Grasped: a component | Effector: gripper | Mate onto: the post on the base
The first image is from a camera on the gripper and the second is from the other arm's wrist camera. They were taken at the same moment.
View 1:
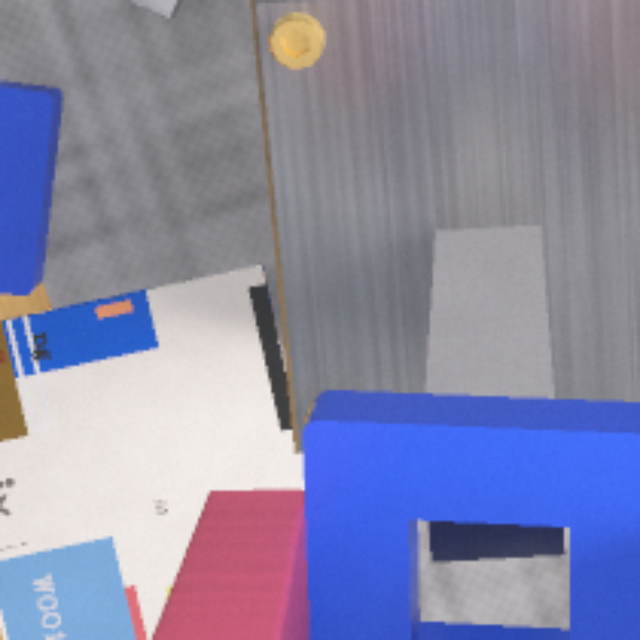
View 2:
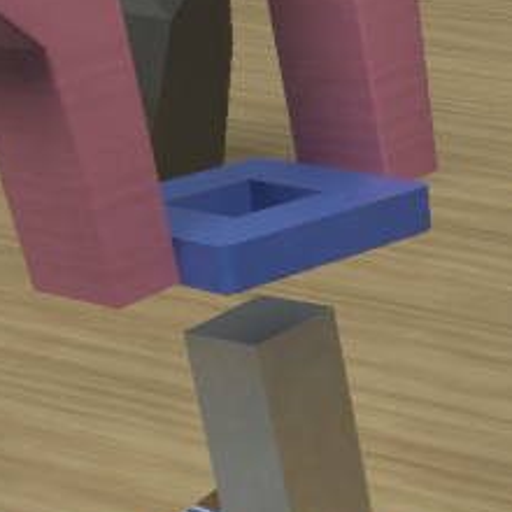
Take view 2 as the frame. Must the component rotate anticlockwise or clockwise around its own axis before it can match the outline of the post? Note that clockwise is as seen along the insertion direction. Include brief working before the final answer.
Across its leading end, its midline runs from [138, 276] to [345, 213]
Matched to the post, that would run from [142, 277] to [340, 212]
So it's rolled about 3° clockwise
=> anticlockwise
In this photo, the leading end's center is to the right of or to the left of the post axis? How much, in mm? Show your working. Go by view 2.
Leading end at [246, 243], post at [258, 319]
Gap along the axis ≈ 9.9 mm
Pushed straight on, it lands at [262, 320]
Its miss has a component of 3.5 px to the right
Scale that way ≈ 8.26 px/mm
Offset = 3.5 / 8.26 = 0.4 mm
=> 0.4 mm right
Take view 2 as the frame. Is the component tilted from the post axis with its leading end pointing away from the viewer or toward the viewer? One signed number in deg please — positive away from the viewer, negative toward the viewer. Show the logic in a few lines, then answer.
If it were straight, the component would be seen about 73° from end-on
It's seen about 76° from end-on
Its back end leans 76 - 73 = 3° away from the viewer, so its leading end points toward the viewer
=> -3
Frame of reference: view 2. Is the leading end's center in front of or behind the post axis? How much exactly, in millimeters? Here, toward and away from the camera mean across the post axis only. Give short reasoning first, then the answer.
View 2: leading end at [246, 243], post at [258, 319]
View 1: leading end at [495, 556], post at [494, 499]
Let g be the gap along the axis, d the offset away from view 2's camera, and s the offset to the right in view 2
s ≈ 0.4 mm
In view 2 it looks 9.2 mm out along the axis: 0.95 g + 0.33 d = 9.2
In view 1 it looks 0.0 mm across the axis (right is positive): -0.6 d - 0.8 s = 0.0
Solving: g = 9.9 mm, d = -0.5 mm
=> 0.5 mm in front
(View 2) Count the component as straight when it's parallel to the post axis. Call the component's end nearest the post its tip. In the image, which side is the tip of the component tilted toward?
Left
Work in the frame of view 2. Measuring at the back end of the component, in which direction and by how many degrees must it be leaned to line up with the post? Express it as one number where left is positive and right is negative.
+5°
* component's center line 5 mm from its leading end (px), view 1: [489, 591]
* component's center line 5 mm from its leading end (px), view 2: [242, 202]
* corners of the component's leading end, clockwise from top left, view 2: [57, 256], [261, 198], [437, 229], [227, 297]
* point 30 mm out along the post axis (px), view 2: [210, 80]
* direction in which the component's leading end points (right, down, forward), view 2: [0.08, 0.96, 0.26]
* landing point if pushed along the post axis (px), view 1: [494, 493]
